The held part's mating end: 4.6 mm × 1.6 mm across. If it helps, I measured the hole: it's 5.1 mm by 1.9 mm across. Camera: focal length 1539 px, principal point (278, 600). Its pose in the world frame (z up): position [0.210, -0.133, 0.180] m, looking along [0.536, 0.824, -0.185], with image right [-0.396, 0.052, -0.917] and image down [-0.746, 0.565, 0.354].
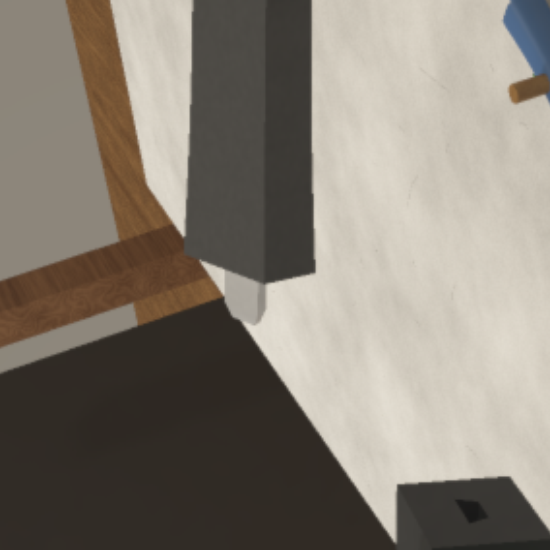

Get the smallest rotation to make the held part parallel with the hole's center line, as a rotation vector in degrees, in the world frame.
[-1, -1, 2]
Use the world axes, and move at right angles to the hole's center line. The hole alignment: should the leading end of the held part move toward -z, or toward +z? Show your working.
Move to the right ≈ 19.2 mm, along [-0.42, 0.01, -0.91]
Move further from the camera ≈ -15.0 mm, along [0.80, 0.48, -0.37]
z: 19.2 × -0.91 + -15.0 × -0.37 = -11.9 mm
Answer: -z
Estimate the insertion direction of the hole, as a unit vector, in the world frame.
[-0.43, 0.88, 0.21]
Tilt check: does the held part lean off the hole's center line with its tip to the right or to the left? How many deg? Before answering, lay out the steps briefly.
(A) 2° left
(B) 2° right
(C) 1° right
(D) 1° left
Tip at (247, 320)
20 mm back along its center line: (250, 85)
If it were straight, that would be at (240, 84)
The difference has a component of 9.9 px to the right
At about 12.1 px/mm, that's 9.9 / 12.1 = 0.8 mm
Its rear end leans asin(0.8 / 20) = 2° that way, so its tip points to the left
Answer: A
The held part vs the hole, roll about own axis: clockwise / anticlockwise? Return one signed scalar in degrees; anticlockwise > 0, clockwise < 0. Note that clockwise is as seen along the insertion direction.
32
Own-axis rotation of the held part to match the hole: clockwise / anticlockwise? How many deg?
clockwise, 32°
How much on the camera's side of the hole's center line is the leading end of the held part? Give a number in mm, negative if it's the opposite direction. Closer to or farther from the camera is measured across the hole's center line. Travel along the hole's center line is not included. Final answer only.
-15.0
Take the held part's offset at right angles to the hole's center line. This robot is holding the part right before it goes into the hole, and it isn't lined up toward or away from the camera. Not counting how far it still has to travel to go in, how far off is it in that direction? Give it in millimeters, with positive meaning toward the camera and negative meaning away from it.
-15.0 mm
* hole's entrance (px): (472, 510)
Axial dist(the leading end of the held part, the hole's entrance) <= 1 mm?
no
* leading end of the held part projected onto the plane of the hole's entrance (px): (251, 444)
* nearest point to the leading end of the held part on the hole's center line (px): (478, 373)
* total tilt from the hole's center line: 3°
